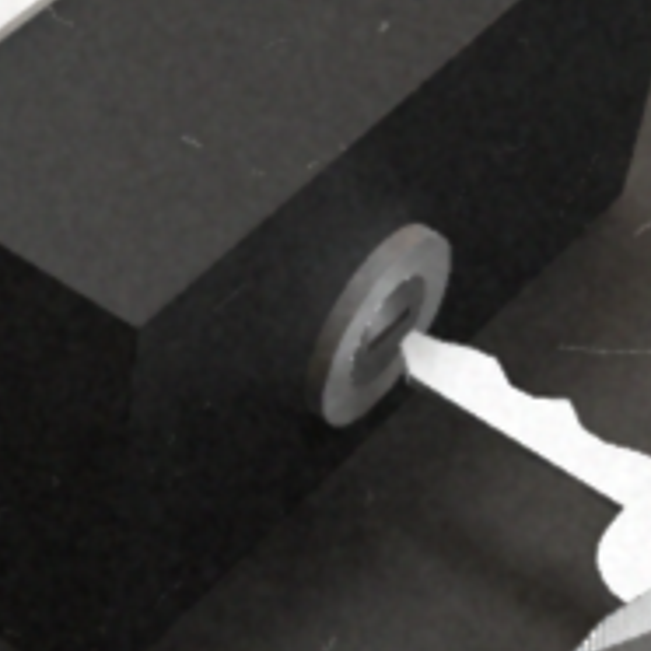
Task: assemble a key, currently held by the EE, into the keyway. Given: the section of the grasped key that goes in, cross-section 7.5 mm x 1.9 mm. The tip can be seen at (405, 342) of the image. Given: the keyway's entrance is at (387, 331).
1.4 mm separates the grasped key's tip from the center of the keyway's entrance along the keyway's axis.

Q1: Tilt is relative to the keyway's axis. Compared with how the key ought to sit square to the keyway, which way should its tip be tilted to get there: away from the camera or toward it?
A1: Away from the camera

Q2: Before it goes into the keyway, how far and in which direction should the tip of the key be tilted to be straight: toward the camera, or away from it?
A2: 3° away from the camera

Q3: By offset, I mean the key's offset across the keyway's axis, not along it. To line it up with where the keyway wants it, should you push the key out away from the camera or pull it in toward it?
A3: Pull in

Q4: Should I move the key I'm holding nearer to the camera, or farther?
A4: I should move it nearer.
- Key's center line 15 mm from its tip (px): (524, 415)
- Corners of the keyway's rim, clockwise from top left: (368, 343), (410, 304), (407, 318), (365, 358)
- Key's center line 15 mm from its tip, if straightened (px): (523, 412)
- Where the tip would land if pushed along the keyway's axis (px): (394, 335)
